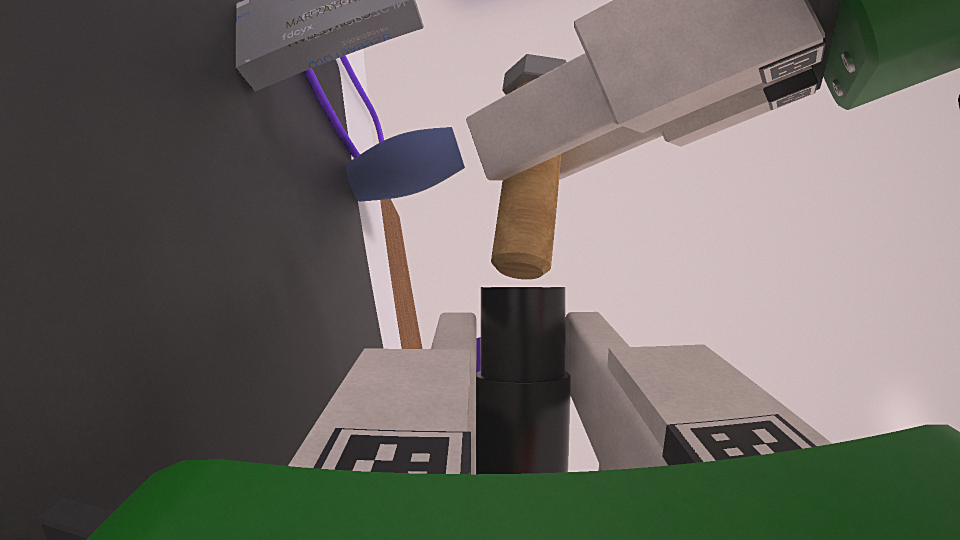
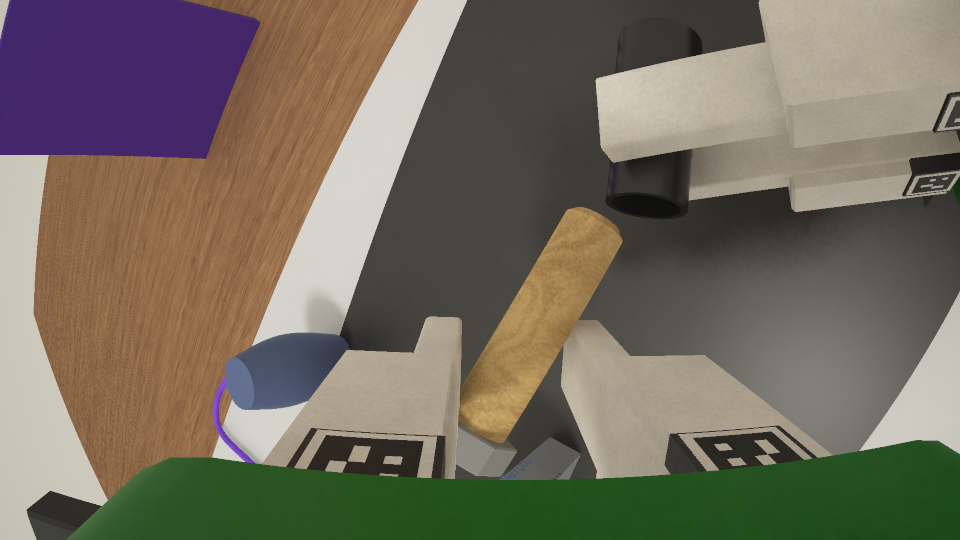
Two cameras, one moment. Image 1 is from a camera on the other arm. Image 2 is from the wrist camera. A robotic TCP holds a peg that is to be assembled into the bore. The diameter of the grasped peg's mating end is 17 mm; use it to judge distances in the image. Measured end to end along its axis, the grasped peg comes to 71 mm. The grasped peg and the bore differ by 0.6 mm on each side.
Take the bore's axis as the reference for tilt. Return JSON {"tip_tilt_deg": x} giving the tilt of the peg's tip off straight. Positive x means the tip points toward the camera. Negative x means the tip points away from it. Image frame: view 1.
{"tip_tilt_deg": 20}
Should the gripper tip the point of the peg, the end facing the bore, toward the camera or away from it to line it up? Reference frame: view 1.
Away from it
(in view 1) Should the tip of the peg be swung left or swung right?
It should be swung right.
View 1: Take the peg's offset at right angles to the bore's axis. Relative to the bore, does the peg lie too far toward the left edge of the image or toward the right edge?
It lies too far toward the left edge.
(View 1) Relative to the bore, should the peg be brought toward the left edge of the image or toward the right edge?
It should be brought toward the right edge.
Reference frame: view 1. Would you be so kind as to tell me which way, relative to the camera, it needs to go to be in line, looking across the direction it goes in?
Toward the camera
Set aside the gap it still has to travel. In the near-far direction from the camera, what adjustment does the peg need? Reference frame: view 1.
Move it nearer the camera.
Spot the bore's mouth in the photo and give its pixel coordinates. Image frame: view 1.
(523, 287)
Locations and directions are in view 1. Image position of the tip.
(520, 271)
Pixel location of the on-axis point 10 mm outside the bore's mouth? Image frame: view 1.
(523, 248)
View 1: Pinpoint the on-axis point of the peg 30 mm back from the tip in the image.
(531, 179)
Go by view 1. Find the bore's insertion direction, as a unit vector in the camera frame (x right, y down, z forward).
[0.00, 1.00, -0.03]
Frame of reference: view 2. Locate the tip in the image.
(597, 220)
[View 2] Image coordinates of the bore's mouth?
(646, 206)
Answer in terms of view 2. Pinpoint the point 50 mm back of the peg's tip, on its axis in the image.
(501, 384)
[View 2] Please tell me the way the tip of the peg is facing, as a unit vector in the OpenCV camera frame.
[0.52, -0.85, 0.06]
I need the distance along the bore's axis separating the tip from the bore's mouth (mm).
4.4 mm
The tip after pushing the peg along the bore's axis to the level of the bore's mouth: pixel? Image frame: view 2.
(600, 204)
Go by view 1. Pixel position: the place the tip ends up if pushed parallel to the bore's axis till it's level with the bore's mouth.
(520, 286)
